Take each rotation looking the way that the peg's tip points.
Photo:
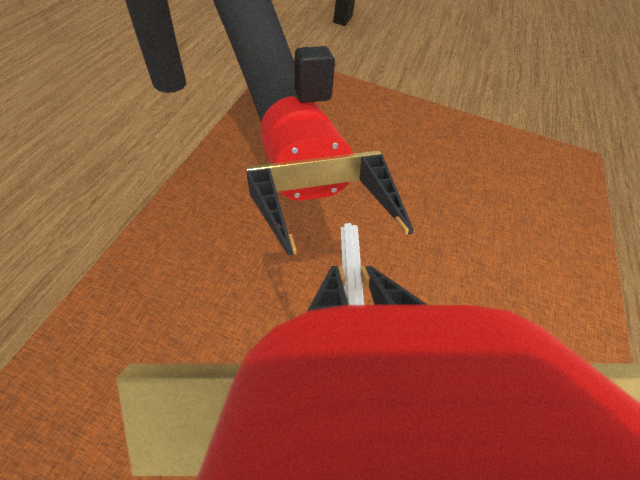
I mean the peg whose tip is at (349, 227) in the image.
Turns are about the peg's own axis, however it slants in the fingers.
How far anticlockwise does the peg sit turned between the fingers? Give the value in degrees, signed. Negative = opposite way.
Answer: 16.6
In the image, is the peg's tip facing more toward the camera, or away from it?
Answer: Away
